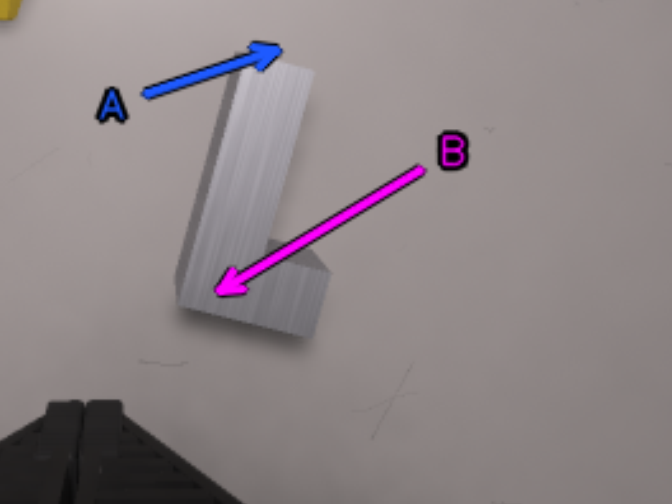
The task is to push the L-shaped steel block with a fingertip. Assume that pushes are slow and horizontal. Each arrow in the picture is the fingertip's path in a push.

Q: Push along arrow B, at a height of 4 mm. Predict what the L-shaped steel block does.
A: It slides, and turns clockwise by about 55° (seen from above).
